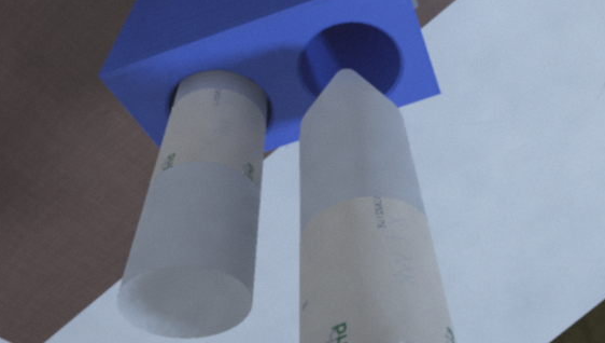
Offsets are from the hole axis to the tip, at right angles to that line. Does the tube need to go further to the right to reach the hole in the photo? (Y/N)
Y
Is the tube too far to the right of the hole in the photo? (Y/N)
N
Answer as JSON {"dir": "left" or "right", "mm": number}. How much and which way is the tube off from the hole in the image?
{"dir": "left", "mm": 2}
